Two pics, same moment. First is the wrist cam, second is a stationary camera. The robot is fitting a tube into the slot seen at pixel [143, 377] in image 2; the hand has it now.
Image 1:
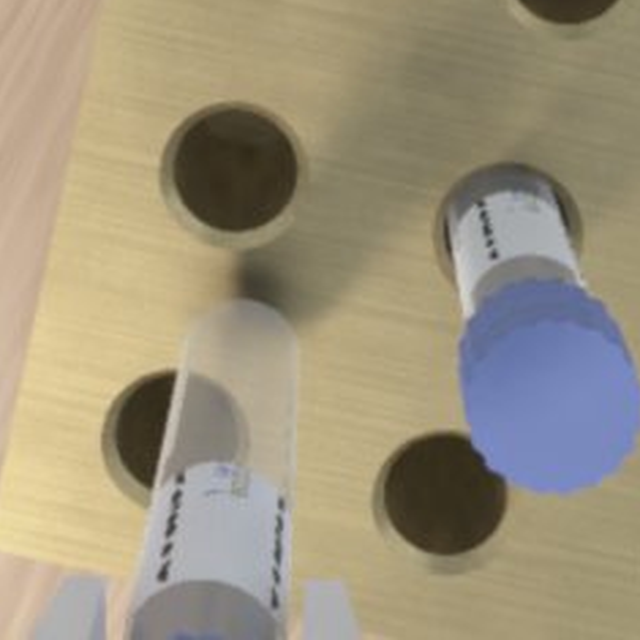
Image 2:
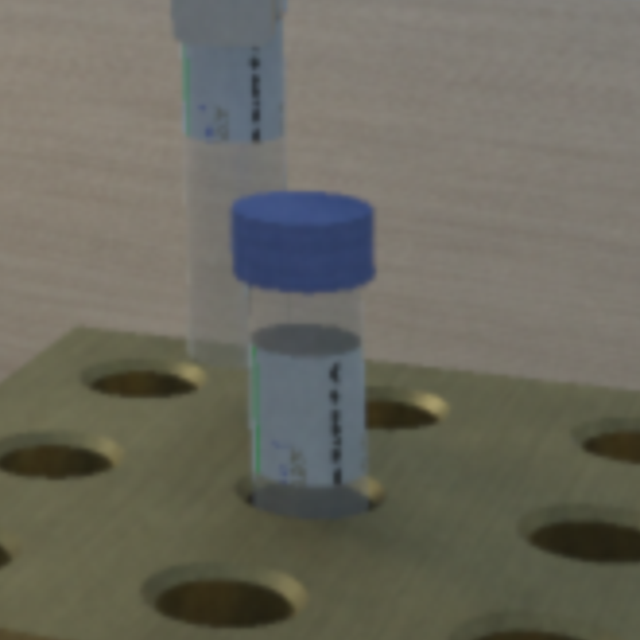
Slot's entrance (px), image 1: [175, 442]
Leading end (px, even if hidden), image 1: [241, 353]
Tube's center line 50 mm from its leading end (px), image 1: [212, 585]
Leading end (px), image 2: [239, 359]
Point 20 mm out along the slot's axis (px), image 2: [139, 271]
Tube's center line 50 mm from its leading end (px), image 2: [233, 81]
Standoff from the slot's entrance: 8 mm
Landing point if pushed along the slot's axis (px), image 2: [240, 402]
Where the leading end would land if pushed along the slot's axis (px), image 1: [245, 326]

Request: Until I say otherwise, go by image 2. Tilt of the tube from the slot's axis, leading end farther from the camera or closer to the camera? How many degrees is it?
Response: 0°

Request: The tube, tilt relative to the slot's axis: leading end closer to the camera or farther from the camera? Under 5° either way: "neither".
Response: neither

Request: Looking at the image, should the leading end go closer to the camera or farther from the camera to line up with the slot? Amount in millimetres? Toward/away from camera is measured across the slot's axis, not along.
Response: Farther, 13 mm

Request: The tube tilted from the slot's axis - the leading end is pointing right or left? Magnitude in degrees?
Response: 0°
